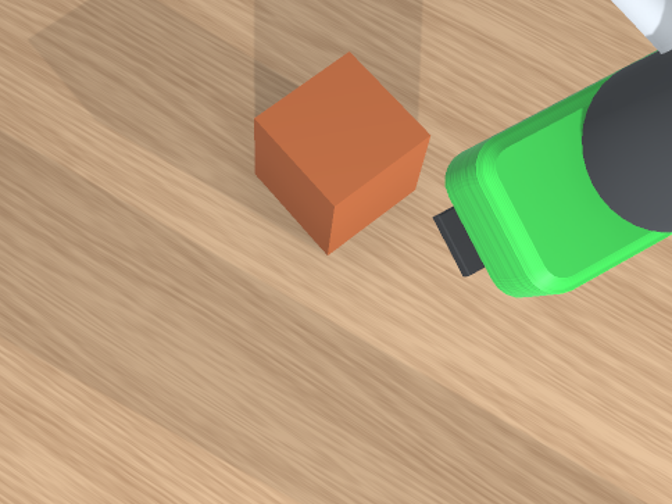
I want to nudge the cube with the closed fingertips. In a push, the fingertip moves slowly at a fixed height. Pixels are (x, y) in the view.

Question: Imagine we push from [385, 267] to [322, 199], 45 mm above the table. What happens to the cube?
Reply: It slides, and turns clockwise by about 15° (seen from above).
